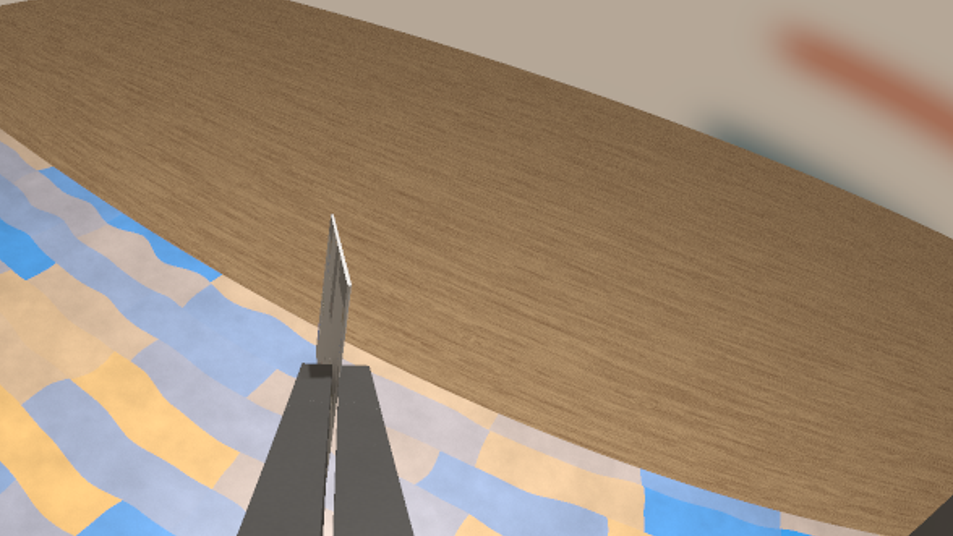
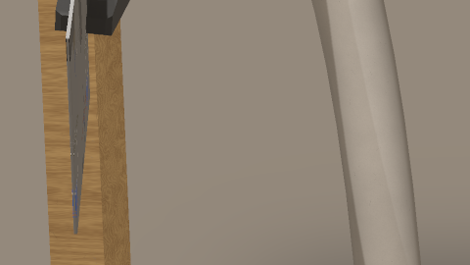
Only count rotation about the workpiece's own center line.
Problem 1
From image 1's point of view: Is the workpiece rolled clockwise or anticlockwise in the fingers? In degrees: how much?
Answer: Clockwise, 4°
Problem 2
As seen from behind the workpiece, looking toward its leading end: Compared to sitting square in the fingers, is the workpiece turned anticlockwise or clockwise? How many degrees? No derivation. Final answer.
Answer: Clockwise, 4°
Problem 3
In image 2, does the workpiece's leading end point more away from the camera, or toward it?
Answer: Toward
